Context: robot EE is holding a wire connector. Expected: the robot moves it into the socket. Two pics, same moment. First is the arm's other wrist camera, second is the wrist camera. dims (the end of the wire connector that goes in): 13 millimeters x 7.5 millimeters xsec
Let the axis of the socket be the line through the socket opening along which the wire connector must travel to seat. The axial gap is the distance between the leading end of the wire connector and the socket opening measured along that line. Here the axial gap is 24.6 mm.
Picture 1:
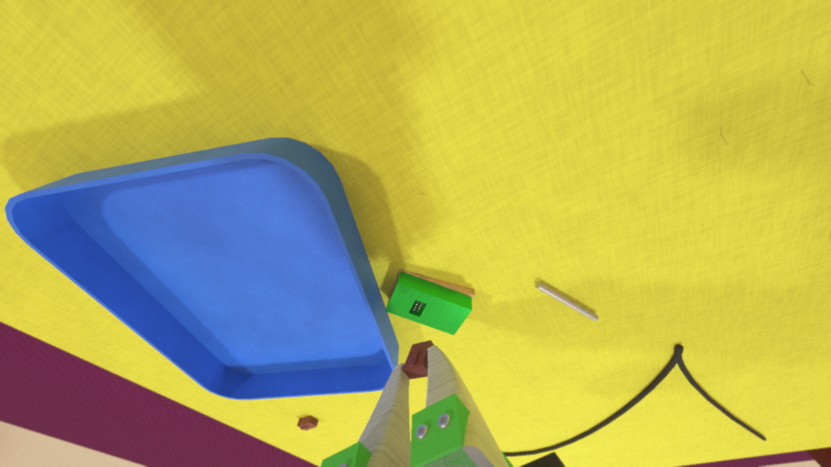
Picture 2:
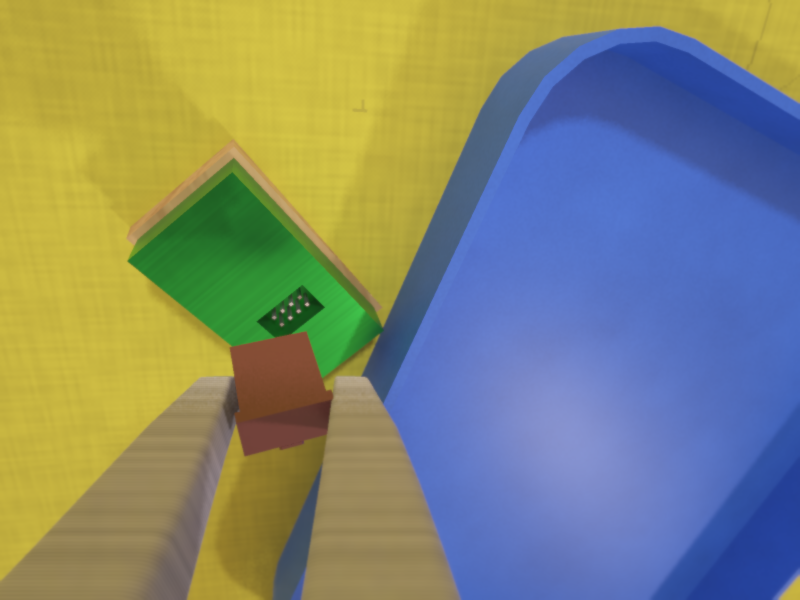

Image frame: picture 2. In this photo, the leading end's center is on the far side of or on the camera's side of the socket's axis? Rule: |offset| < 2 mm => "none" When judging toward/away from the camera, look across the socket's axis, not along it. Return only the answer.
camera's side
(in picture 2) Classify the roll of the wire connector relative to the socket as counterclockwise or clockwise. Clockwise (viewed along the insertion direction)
clockwise
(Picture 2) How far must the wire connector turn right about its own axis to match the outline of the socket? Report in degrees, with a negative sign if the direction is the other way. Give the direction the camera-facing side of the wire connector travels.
-35
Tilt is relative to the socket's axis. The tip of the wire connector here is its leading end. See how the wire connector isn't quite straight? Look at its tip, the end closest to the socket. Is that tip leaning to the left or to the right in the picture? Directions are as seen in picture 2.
Left
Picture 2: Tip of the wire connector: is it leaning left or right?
Left.
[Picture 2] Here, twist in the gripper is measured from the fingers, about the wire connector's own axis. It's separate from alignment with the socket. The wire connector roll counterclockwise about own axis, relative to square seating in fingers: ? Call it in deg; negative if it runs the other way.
-2
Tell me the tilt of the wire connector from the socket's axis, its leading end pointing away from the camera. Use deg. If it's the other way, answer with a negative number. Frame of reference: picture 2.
-10
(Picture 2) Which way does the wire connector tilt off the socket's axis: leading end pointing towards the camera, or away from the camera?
towards
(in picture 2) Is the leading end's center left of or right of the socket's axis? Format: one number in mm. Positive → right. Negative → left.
-5
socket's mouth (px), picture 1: [417, 308]
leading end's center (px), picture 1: [425, 346]
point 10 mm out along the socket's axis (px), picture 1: [415, 321]
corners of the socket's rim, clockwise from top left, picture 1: [415, 299], [426, 304], [419, 316], [408, 312]
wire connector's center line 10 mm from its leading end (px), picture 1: [419, 361]
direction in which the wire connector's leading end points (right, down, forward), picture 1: [0.31, -0.44, 0.84]
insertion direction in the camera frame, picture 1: [0.13, -0.53, 0.84]
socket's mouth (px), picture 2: [291, 314]
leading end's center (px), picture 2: [271, 353]
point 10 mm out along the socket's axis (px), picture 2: [294, 338]
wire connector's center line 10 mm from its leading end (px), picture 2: [281, 394]
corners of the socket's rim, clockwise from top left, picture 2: [256, 321], [302, 284], [325, 307], [280, 342]
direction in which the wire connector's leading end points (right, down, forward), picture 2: [-0.34, -0.59, 0.73]
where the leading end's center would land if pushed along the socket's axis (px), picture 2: [267, 290]
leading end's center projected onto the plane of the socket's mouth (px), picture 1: [429, 312]
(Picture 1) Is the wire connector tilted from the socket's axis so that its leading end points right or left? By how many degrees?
11° right
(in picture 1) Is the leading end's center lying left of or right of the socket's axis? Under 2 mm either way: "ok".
right
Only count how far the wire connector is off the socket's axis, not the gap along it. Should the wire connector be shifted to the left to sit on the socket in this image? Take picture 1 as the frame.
Yes
